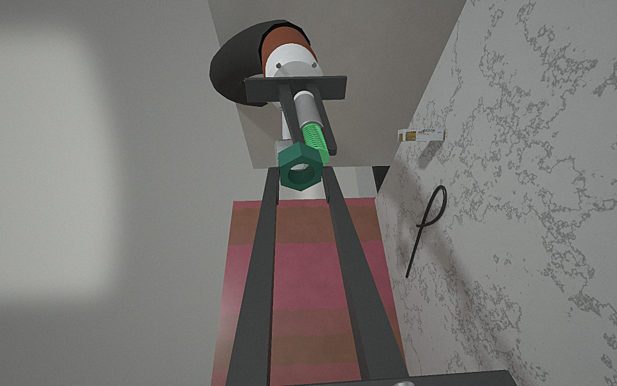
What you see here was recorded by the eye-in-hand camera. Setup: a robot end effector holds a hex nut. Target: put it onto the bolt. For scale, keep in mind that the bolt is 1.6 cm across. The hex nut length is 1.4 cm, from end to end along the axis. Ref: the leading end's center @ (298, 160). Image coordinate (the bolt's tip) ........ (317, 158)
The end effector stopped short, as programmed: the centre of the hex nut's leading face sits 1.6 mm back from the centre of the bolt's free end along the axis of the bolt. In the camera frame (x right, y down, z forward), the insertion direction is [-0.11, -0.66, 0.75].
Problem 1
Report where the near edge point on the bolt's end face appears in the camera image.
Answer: (316, 148)

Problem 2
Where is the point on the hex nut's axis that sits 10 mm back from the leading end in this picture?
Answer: (300, 170)

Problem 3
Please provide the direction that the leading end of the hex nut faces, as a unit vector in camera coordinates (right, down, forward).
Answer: [-0.17, -0.71, 0.68]

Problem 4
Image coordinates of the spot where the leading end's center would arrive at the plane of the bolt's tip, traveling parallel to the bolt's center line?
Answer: (297, 159)

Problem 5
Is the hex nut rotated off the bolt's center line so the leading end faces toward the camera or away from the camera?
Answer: toward

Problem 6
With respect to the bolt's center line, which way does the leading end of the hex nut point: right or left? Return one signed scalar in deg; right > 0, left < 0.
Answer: -3

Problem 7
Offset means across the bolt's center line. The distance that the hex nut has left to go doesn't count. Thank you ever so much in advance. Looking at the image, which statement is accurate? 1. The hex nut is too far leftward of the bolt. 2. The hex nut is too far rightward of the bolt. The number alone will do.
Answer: 1

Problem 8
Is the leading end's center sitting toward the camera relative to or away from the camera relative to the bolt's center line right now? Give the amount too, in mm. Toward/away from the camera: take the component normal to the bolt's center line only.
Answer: 2.4 mm toward

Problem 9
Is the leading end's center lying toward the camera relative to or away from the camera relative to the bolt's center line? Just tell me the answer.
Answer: toward

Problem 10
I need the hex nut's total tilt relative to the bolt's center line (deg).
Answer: 6
